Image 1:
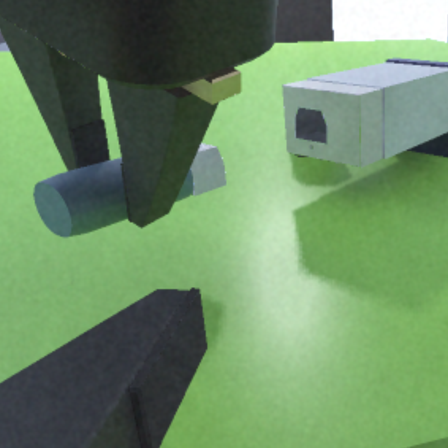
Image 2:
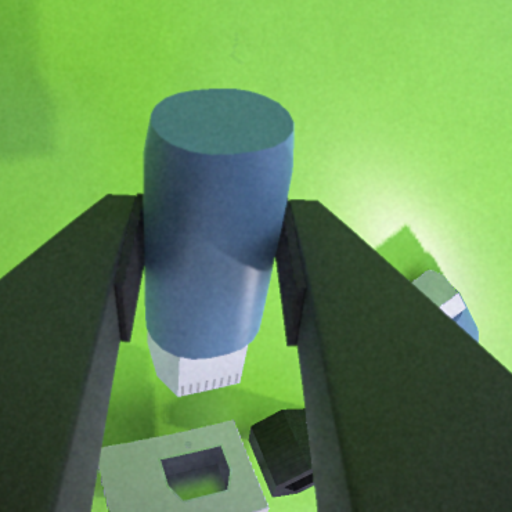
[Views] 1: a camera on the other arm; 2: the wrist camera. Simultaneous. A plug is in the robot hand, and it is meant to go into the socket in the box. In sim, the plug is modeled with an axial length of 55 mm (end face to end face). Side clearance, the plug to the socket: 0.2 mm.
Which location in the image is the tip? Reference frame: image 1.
(208, 162)

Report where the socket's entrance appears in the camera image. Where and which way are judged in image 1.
(310, 125)

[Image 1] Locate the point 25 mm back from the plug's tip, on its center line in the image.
(146, 181)

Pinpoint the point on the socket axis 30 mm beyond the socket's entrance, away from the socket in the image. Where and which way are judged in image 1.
(260, 139)

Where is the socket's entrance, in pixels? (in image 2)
(198, 473)

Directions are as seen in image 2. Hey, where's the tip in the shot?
(198, 362)

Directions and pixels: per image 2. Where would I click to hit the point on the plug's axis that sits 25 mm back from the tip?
(207, 278)

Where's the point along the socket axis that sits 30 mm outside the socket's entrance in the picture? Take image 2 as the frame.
(203, 429)

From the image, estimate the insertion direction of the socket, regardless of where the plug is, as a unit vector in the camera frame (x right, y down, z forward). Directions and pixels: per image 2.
[-0.08, 0.83, 0.55]

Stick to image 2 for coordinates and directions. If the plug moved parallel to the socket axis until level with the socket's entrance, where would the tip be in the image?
(189, 470)

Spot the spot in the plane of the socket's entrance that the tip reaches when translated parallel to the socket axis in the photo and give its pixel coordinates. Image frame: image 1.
(314, 129)

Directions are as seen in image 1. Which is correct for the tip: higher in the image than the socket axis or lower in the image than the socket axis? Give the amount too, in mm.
2.2 mm lower

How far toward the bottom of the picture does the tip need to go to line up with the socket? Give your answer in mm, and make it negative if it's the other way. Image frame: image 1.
-2.2

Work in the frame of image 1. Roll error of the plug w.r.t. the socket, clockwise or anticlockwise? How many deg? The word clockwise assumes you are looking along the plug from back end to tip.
0.0°

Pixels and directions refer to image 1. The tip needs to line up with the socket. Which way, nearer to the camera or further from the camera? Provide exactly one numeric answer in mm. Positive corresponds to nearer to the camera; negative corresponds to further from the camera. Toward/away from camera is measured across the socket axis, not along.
-1.4

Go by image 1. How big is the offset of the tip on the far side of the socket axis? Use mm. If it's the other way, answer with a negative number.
-1.4
